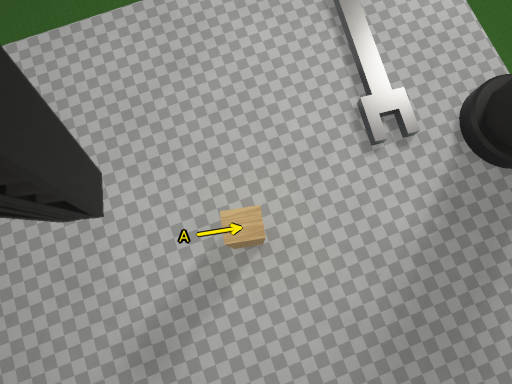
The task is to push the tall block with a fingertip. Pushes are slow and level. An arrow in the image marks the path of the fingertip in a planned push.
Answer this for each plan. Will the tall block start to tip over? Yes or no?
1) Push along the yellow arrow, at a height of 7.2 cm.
Yes
